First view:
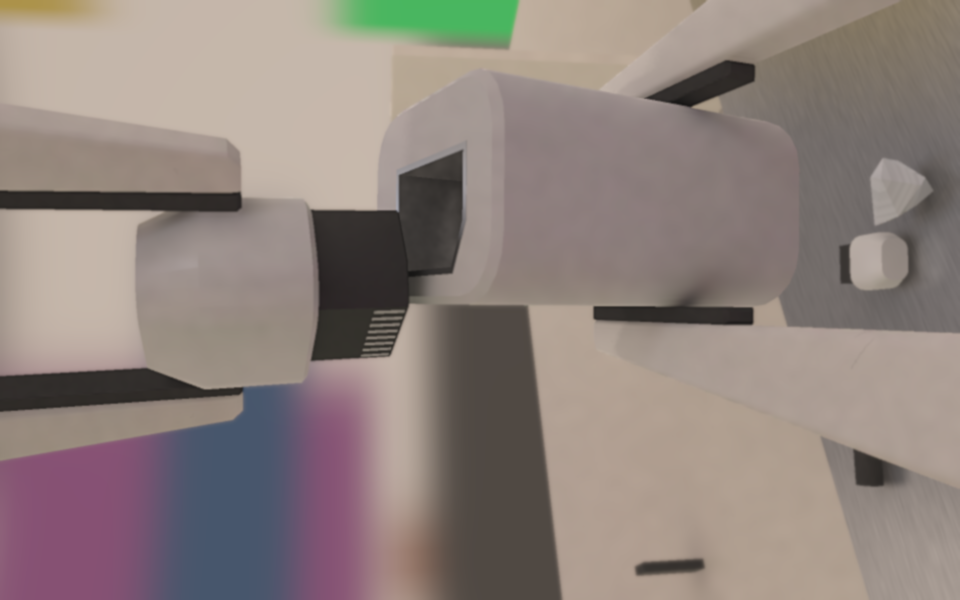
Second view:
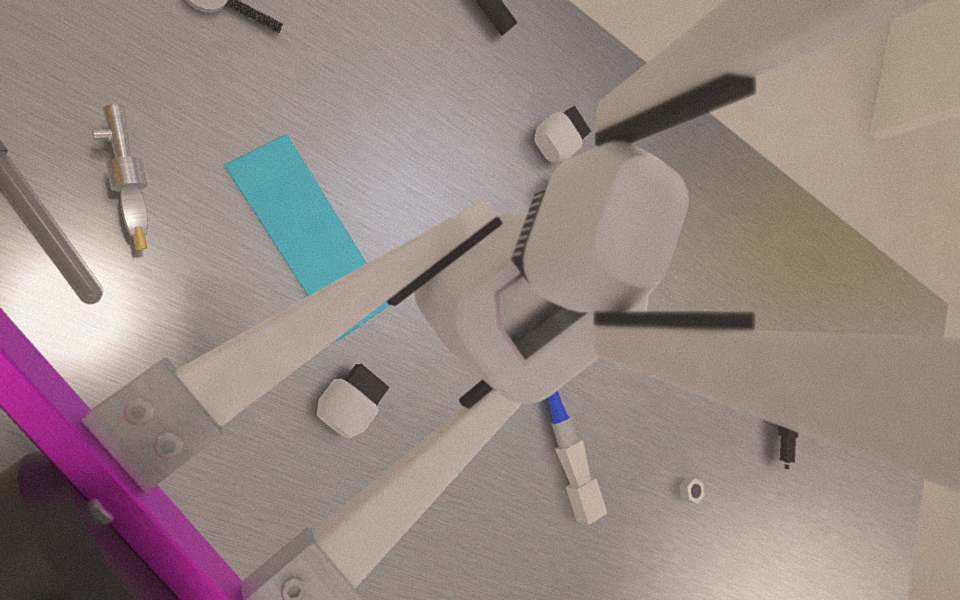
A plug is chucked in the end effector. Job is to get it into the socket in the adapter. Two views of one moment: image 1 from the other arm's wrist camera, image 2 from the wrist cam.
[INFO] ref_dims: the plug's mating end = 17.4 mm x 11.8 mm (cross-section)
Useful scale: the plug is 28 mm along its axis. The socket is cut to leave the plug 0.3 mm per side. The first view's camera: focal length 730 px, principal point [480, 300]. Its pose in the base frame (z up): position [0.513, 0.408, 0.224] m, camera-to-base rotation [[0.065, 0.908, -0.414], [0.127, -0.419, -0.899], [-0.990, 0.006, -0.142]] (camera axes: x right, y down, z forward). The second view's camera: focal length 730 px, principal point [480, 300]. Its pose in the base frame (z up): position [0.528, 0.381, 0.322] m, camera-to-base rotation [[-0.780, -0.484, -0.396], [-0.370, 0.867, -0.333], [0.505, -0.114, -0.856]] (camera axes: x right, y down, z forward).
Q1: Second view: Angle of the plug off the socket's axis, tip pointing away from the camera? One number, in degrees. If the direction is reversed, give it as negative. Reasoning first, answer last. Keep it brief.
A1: Tip at [551, 240]
20 mm back along its center line: [611, 227]
If it were straight, that would be at [598, 244]
The difference has a component of 9.6 px further from the camera
At about 6.33 px/mm, that's 9.6 / 6.33 = 1.5 mm
Its back end leans asin(1.5 / 20) = 4° that way, so its tip points nearer to the camera
So: -4
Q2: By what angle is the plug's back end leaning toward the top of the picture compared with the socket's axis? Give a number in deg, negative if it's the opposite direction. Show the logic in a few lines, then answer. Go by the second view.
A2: Tip at [551, 240]
20 mm back along its center line: [611, 227]
If it were straight, that would be at [598, 244]
The difference has a component of 19.5 px toward the top of the picture
At about 6.89 px/mm, that's 19.5 / 6.89 = 2.8 mm
Its back end leans asin(2.8 / 20) = 8° that way, so its tip points toward the bottom of the picture
So: 8
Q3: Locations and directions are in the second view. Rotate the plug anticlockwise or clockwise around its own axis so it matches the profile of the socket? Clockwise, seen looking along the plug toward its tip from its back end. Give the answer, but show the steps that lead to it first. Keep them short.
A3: Across its tip, its midline runs from [534, 287] to [567, 194]
Matched to the socket, that would run from [514, 269] to [587, 211]
So it's rolled about 32° anticlockwise
So: clockwise
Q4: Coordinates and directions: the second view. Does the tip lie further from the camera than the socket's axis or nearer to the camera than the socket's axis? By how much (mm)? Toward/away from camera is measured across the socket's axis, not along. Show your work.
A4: The second view: tip at [551, 240], socket at [546, 301]
The first view: tip at [393, 291], socket at [427, 216]
Let g be the gap along the axis, d the offset away from the second view's camera, and s the offset downward in the second view
s ≈ -10.7 mm
In the second view it looks -2.6 mm out along the axis: 0.35 g + 0.93 d + 0.11 s = -2.6
In the first view it looks 3.7 mm out along the axis: 0.91 g + 0.32 d - 0.26 s = 3.7
Solving: g = 1.8 mm, d = -2.2 mm
So: nearer, 2.2 mm
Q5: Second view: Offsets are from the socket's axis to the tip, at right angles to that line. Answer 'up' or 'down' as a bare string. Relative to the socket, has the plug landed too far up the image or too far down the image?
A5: up
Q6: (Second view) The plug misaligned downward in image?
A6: No
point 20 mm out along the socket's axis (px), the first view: [253, 203]
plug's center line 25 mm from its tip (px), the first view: [175, 297]
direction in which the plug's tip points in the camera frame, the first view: [0.94, -0.03, 0.34]
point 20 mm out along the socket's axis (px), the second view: [591, 317]
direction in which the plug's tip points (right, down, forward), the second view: [-0.35, 0.01, 0.94]
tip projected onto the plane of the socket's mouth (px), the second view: [548, 239]
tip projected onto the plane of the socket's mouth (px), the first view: [406, 292]
